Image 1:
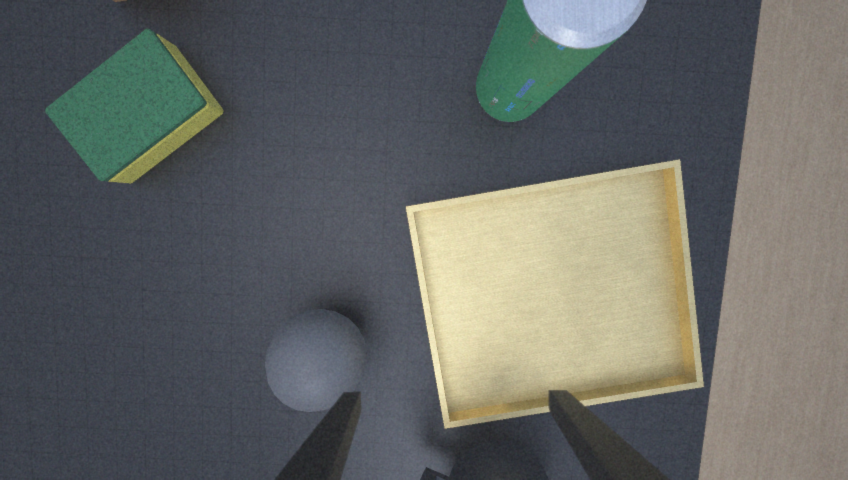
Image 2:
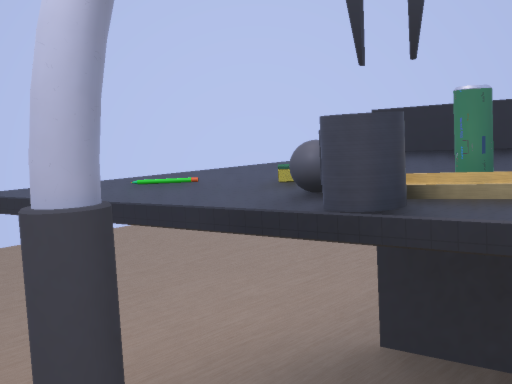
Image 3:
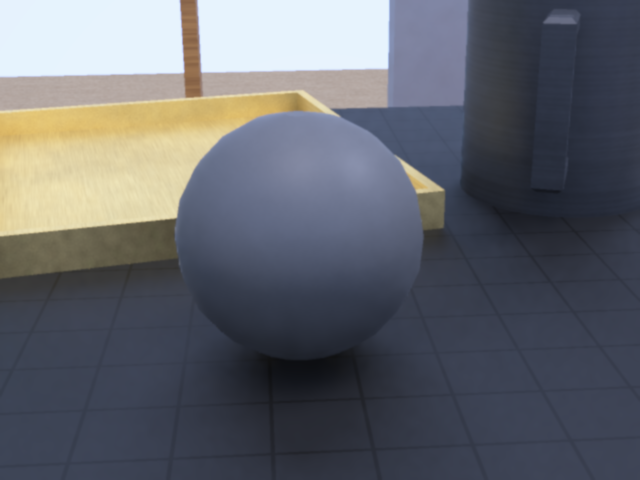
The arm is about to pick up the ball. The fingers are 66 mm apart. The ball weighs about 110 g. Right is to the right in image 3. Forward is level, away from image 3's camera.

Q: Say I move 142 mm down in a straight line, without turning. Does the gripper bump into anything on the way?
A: No.
